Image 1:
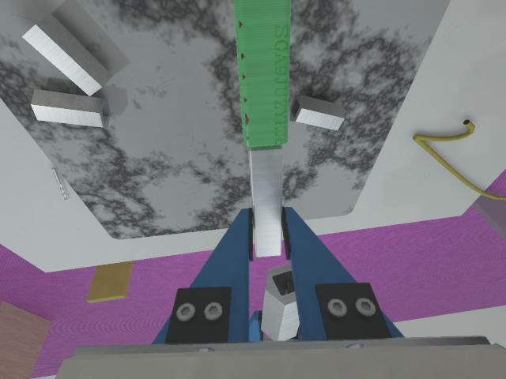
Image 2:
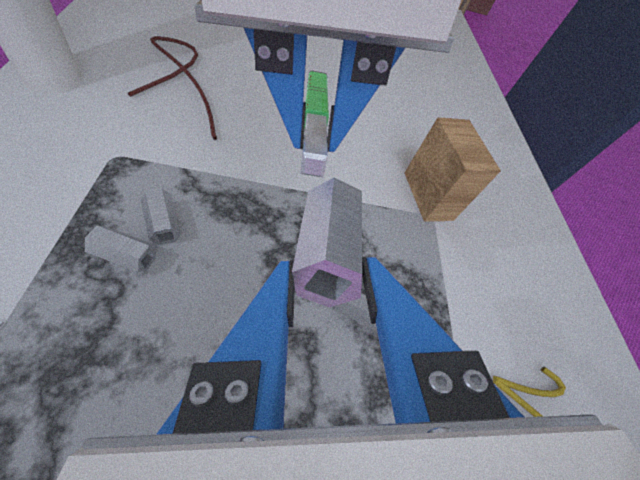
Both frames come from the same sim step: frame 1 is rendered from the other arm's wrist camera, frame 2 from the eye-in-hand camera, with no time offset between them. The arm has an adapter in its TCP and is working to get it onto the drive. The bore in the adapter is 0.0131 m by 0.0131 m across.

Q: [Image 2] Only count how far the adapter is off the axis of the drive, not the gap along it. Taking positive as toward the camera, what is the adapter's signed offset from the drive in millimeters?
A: -2.7 mm

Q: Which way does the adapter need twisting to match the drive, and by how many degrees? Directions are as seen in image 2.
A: Counterclockwise, 17°

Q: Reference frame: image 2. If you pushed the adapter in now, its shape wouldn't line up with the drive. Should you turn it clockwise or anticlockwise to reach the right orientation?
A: Turn it anticlockwise.

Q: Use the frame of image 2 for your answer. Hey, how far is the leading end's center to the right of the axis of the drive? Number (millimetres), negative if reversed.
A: +10.3

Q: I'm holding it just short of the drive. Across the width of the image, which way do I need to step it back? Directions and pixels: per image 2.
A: To the left.

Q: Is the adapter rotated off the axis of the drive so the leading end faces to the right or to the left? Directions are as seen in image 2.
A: Right

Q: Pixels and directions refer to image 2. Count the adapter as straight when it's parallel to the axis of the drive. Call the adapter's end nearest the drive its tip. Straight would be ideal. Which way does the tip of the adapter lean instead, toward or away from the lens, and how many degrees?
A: Toward the lens, 4°

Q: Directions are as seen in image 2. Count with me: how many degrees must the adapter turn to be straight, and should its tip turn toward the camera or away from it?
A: 4 degrees, away from the camera.

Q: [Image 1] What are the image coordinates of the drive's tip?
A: (267, 249)

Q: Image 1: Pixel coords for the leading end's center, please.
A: (286, 282)

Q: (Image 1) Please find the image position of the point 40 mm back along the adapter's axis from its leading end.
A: (279, 317)

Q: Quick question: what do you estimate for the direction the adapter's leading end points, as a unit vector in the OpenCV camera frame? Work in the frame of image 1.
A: [0.03, -0.81, -0.59]

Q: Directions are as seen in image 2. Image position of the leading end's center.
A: (335, 202)

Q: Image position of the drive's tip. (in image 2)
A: (313, 166)

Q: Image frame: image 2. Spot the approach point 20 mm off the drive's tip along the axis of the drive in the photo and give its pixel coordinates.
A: (312, 187)

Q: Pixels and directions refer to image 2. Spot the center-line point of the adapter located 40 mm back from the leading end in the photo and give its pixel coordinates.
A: (328, 271)

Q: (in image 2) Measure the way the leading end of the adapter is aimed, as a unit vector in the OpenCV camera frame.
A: [0.09, -0.70, 0.71]

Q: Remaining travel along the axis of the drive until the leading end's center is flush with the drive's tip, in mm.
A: 28.2 mm

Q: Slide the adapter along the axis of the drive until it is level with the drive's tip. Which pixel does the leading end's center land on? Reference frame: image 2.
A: (333, 171)

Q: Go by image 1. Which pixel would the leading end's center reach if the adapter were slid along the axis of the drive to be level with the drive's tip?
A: (287, 246)

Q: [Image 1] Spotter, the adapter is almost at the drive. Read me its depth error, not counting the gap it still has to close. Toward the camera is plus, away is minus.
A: -2.4 mm

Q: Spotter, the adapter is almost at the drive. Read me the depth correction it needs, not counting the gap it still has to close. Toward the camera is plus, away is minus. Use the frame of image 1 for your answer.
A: +2.4 mm
